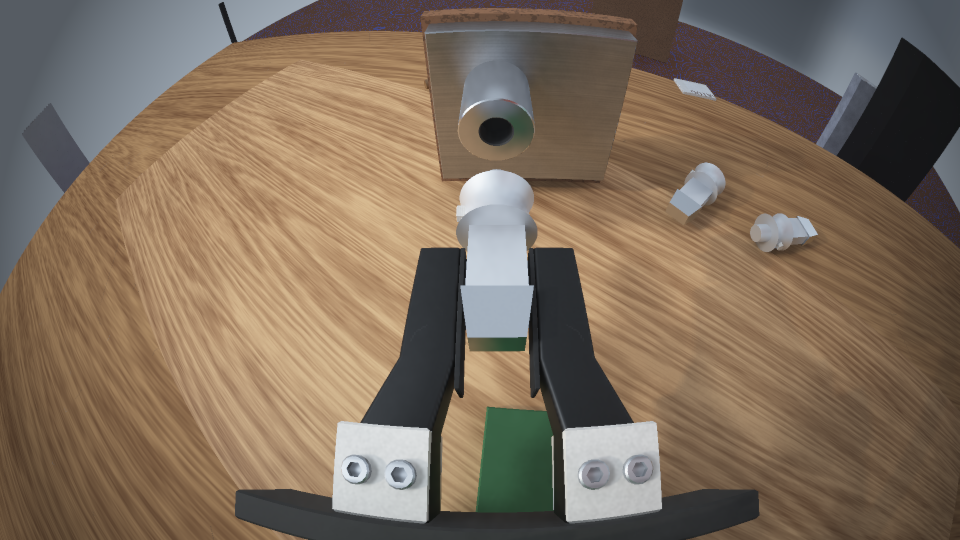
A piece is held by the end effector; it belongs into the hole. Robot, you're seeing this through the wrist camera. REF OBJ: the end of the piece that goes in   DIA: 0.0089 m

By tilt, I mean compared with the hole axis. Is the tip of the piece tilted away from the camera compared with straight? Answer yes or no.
yes
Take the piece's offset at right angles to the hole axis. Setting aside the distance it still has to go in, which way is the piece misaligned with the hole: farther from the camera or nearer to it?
Farther
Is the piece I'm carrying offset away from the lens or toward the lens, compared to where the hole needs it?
It's offset away from the lens.
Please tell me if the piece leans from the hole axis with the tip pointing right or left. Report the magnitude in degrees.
0 deg
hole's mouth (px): [496, 132]
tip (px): [496, 181]
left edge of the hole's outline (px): [479, 132]
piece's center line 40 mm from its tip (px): [497, 307]
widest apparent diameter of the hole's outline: 33 px
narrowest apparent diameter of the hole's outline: 26 px
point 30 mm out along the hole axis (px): [496, 199]
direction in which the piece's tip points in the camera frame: [0.00, -0.81, 0.59]
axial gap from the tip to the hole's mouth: 20.3 mm
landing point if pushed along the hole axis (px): [496, 138]
